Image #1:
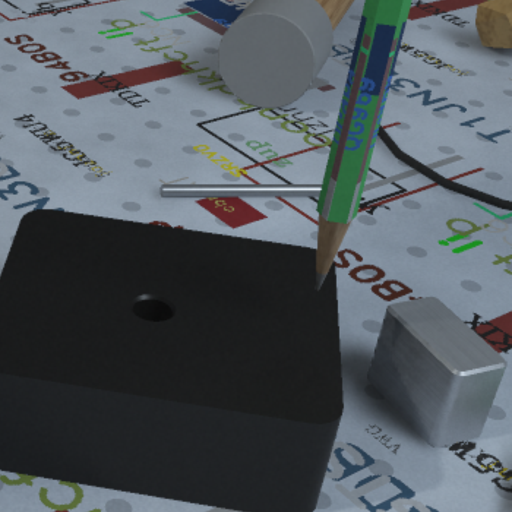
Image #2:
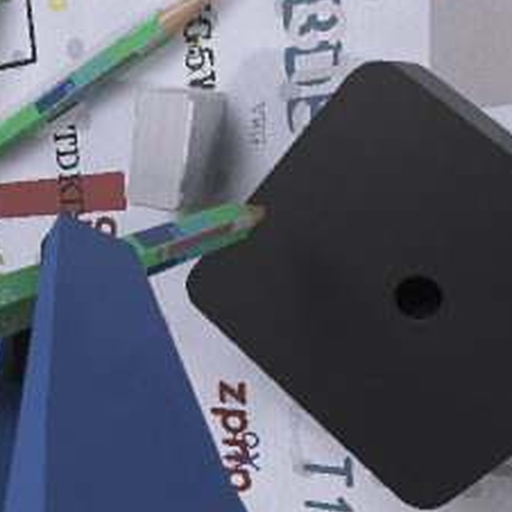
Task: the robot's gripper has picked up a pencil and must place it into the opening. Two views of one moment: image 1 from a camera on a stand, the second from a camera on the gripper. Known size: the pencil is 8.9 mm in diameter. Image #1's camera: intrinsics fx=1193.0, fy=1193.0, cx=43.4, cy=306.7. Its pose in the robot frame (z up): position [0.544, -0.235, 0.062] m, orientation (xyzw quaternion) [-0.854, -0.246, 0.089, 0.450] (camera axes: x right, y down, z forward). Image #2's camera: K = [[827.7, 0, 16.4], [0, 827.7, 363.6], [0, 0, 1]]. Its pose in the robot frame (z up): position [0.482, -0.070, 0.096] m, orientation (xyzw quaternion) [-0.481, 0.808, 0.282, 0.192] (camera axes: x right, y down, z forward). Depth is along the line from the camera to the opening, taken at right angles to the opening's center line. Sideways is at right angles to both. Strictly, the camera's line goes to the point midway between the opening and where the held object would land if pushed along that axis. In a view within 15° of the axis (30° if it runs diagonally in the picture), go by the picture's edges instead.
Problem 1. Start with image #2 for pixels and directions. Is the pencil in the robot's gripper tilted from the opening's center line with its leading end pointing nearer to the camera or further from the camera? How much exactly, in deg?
0°
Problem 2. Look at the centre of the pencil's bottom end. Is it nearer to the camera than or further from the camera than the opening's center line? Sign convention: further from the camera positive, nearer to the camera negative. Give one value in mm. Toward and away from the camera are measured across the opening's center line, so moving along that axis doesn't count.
+13.9
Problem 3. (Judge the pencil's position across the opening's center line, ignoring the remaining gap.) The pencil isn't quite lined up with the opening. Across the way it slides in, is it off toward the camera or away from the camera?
away
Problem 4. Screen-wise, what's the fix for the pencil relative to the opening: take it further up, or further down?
Take it further down on the screen.
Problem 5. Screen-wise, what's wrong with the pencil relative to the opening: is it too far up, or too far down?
It's too far up on the screen.
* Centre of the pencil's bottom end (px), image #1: [317, 289]
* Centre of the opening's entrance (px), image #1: [152, 307]
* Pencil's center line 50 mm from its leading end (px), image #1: [366, 91]
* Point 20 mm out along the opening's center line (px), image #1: [163, 236]
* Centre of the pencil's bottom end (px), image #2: [266, 209]
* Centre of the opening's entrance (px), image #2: [417, 299]
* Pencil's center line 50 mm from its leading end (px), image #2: [169, 244]
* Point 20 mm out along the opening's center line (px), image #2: [396, 319]
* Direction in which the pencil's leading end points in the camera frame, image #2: [0.58, -0.27, 0.77]
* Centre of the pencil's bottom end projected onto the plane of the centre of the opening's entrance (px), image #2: [280, 204]
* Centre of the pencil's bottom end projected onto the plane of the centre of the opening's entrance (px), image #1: [309, 322]
